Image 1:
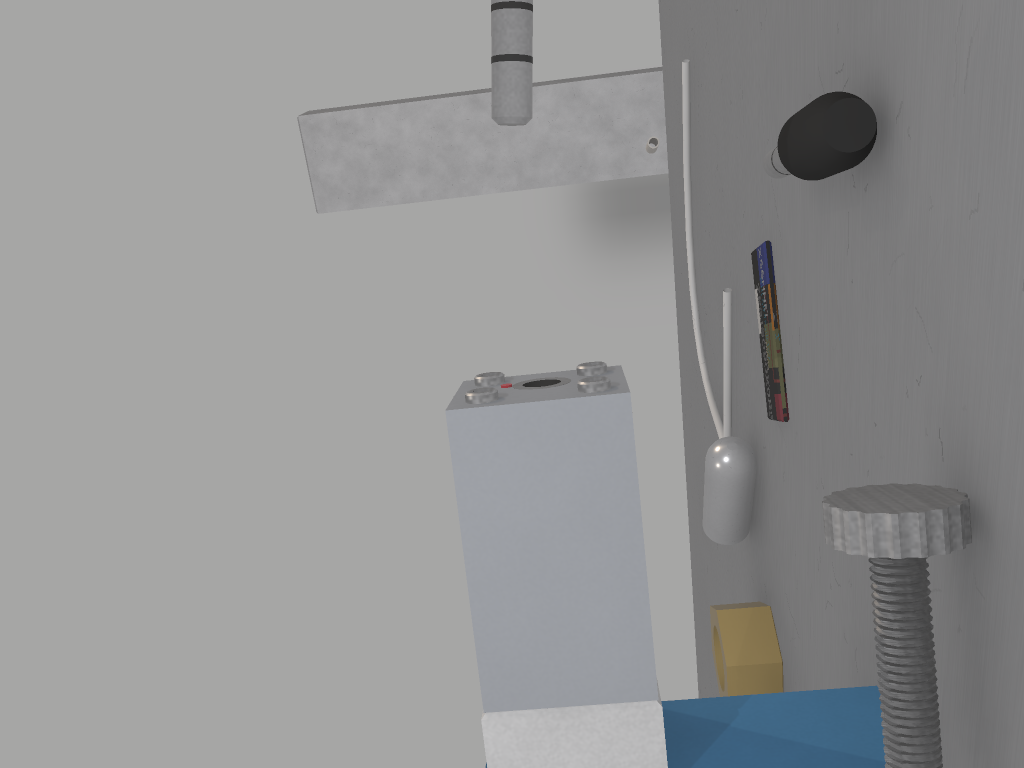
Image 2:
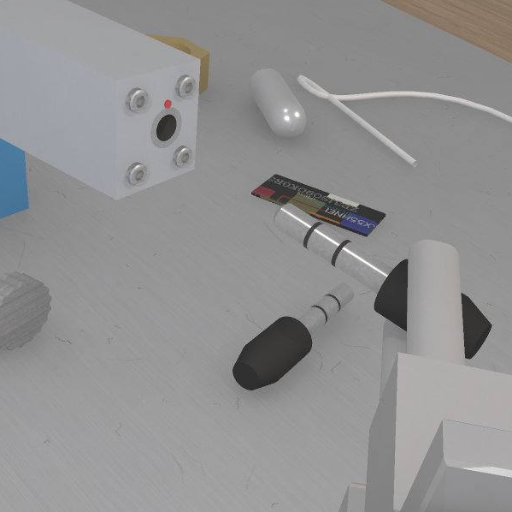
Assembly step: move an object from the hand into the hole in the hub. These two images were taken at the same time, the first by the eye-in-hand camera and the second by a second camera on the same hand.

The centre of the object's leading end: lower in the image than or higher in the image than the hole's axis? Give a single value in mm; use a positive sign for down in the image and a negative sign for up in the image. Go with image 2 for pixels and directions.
6.2
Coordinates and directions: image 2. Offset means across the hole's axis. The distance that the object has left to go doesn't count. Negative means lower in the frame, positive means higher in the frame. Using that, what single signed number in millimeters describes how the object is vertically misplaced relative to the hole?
-6.2 mm
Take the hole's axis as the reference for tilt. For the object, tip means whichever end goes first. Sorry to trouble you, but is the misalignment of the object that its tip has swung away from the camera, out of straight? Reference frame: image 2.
No
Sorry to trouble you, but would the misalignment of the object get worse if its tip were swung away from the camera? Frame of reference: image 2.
No
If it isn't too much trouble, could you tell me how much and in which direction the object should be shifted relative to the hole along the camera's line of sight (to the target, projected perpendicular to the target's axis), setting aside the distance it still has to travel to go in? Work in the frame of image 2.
9.0 mm away from the camera
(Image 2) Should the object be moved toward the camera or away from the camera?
away from the camera
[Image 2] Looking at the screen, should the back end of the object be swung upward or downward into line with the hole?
upward
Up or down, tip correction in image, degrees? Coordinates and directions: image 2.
Down 6°
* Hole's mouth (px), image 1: [541, 383]
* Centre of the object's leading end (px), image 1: [511, 124]
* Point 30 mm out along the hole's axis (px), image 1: [523, 210]
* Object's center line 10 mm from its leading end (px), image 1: [511, 57]
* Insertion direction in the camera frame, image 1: [0.11, 0.98, 0.17]
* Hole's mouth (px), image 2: [166, 127]
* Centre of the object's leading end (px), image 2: [280, 214]
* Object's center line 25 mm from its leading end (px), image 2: [372, 273]
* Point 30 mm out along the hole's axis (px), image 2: [264, 175]
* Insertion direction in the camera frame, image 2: [-0.85, -0.43, 0.30]
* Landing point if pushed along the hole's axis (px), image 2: [132, 140]
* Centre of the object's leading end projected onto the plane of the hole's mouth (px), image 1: [541, 395]
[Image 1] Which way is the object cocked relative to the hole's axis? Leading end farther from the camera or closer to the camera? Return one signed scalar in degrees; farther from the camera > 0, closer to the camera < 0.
1
